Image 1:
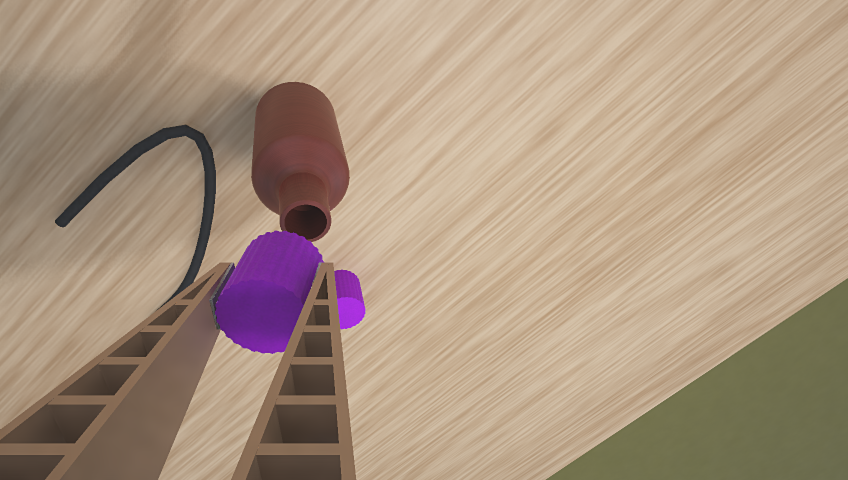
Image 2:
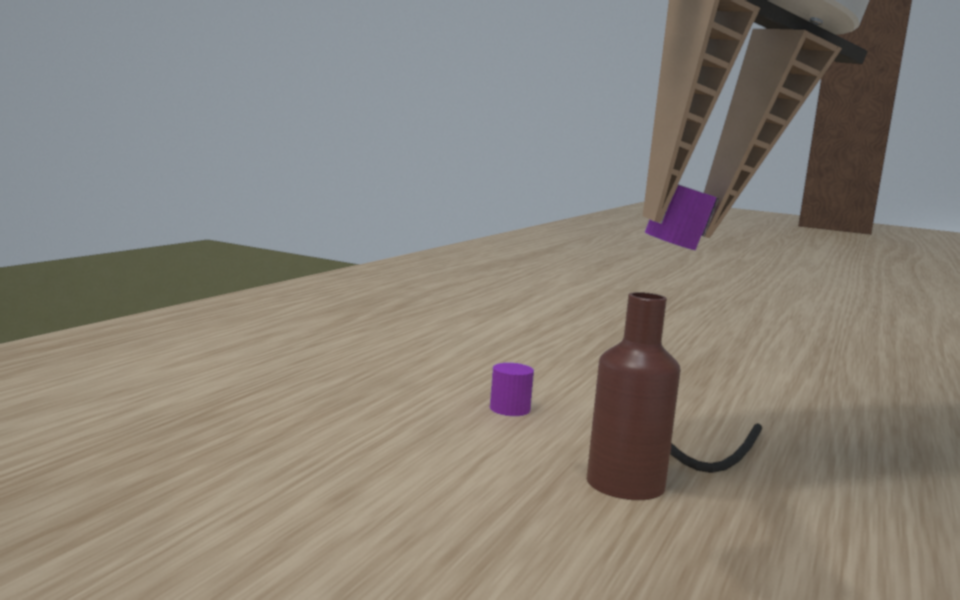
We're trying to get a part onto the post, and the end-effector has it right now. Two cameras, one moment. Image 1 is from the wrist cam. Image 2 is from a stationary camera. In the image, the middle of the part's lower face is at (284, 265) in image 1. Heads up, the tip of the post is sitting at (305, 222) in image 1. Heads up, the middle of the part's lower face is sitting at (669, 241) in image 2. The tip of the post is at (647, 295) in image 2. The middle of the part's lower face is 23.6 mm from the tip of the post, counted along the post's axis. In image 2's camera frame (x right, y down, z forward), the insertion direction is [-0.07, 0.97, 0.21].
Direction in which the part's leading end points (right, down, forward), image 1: [0.00, -0.50, 0.87]
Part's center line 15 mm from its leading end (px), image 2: (683, 207)
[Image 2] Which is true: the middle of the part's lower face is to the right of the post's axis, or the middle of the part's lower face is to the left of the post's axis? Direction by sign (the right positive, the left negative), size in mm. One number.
6.4
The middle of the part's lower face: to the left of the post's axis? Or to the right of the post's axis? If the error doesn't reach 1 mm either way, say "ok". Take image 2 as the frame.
Right
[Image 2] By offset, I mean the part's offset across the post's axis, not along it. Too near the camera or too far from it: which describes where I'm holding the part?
Too far from it.
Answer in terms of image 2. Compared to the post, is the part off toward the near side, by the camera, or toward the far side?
Toward the far side, 2.5 mm.
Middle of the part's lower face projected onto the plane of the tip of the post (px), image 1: (283, 220)
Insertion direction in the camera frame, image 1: [-0.23, -0.56, 0.80]
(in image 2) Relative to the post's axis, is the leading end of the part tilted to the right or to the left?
Left
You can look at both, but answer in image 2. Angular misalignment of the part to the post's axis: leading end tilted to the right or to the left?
Left
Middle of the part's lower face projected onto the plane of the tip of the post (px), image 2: (663, 296)
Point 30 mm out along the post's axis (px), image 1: (311, 281)
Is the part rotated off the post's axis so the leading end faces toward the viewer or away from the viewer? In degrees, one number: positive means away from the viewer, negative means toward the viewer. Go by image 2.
-4
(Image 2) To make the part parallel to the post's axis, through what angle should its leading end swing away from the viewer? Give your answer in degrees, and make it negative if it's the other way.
4
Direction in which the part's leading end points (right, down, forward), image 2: [-0.31, 0.93, 0.20]
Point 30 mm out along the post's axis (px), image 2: (655, 225)
